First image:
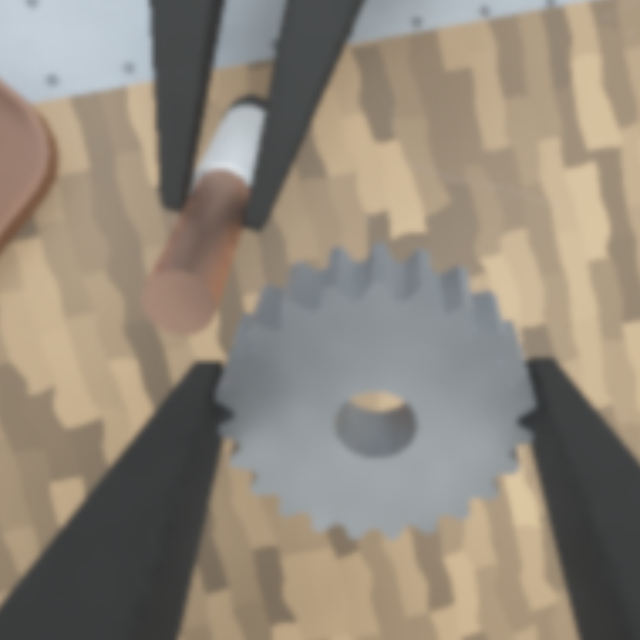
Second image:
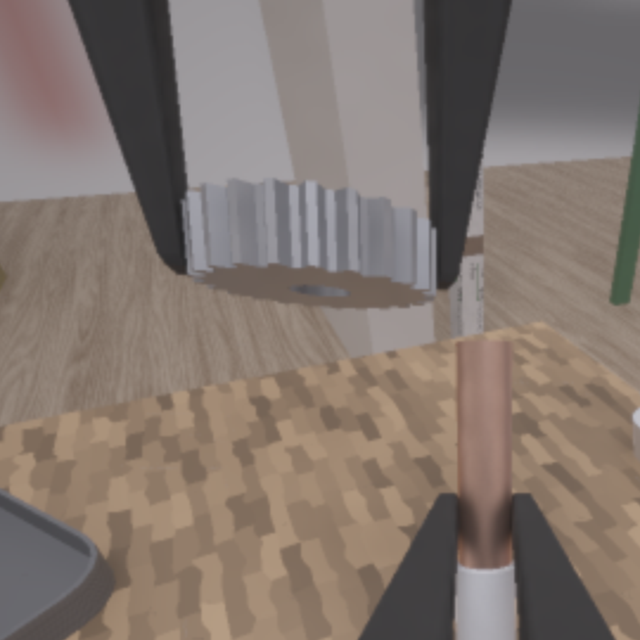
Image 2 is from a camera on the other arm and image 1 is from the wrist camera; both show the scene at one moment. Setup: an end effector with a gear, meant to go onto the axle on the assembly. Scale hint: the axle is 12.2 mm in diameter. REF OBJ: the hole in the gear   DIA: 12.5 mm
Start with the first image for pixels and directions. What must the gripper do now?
Move the gear 34 mm left and 1 mm towards the camera. Then guide it straight on.
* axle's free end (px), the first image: (179, 303)
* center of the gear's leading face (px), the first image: (377, 379)
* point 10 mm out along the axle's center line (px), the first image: (166, 334)
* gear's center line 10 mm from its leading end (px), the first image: (376, 415)
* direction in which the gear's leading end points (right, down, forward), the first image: [-0.01, -0.57, 0.82]
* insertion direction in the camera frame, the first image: [-0.04, -0.59, 0.81]
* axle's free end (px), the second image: (484, 343)
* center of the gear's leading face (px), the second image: (320, 291)
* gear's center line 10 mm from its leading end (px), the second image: (318, 239)
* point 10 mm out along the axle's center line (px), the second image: (483, 293)
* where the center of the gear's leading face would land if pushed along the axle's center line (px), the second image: (323, 342)
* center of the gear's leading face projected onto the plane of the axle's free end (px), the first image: (377, 347)
